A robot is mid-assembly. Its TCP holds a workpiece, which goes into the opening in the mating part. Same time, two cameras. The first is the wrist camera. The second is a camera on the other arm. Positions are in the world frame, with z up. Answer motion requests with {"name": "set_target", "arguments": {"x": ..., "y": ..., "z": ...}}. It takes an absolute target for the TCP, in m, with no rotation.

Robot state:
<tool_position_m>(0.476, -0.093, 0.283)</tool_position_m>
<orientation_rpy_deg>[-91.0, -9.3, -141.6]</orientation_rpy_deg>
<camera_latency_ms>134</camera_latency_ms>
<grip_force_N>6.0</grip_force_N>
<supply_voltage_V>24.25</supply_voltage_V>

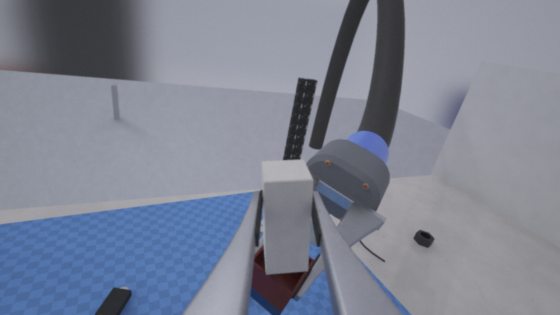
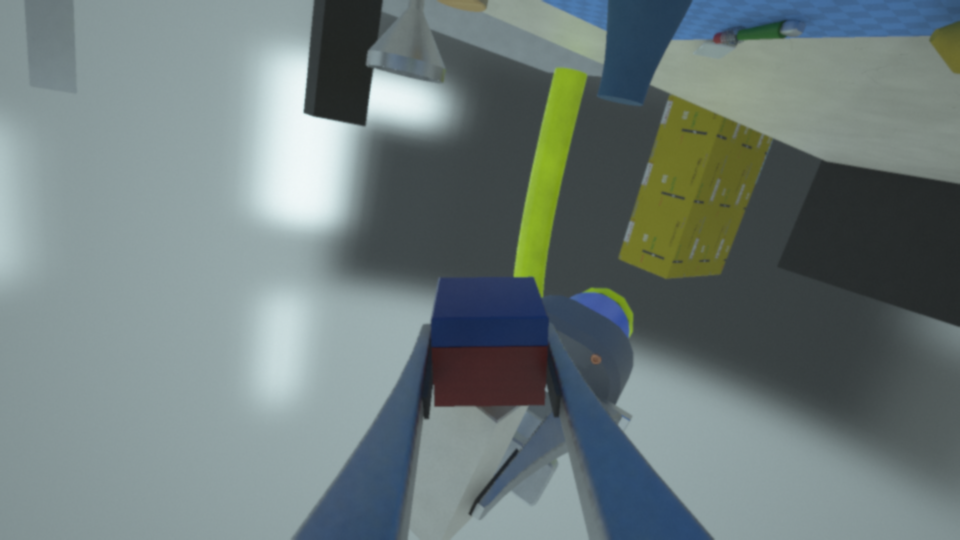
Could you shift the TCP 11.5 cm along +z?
{"name": "set_target", "arguments": {"x": 0.476, "y": -0.093, "z": 0.398}}
